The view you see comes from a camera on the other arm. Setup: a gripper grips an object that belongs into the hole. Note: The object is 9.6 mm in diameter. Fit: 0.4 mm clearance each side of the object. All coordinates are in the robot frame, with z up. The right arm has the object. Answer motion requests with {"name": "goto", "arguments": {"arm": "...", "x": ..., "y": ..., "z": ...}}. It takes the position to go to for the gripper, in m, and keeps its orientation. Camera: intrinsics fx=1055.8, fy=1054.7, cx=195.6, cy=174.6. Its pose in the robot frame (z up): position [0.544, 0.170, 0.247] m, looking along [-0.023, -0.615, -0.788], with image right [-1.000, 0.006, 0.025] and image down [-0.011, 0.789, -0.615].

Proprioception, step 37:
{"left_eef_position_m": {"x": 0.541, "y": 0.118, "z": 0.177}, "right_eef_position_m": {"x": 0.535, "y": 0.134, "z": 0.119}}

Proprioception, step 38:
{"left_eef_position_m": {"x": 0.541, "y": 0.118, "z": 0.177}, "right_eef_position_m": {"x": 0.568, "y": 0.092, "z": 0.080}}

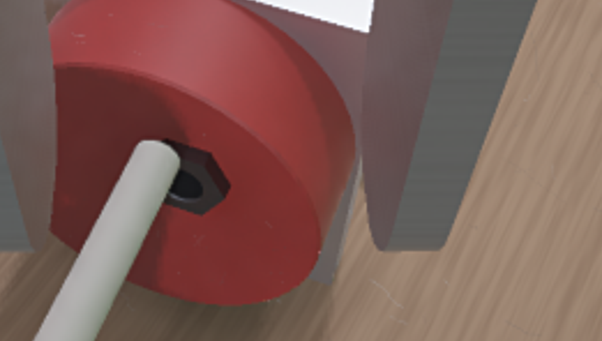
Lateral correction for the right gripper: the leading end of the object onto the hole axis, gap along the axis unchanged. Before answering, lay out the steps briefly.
Now at {"x": 0.568, "y": 0.092, "z": 0.080}
Move by {"x": -0.003, "y": 0.001, "z": -0.014}
x: 0.568 - 0.003 = 0.565
y: 0.092 + 0.001 = 0.093
z: 0.080 - 0.014 = 0.066
Answer: {"name": "goto", "arguments": {"arm": "right", "x": 0.565, "y": 0.093, "z": 0.066}}

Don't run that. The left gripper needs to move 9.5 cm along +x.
{"name": "goto", "arguments": {"arm": "left", "x": 0.636, "y": 0.118, "z": 0.177}}

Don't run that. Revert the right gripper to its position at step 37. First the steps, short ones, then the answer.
Now at {"x": 0.568, "y": 0.092, "z": 0.080}
Move by {"x": -0.033, "y": 0.042, "z": 0.039}
x: 0.568 - 0.033 = 0.535
y: 0.092 + 0.042 = 0.134
z: 0.080 + 0.039 = 0.119
Answer: {"name": "goto", "arguments": {"arm": "right", "x": 0.535, "y": 0.134, "z": 0.119}}
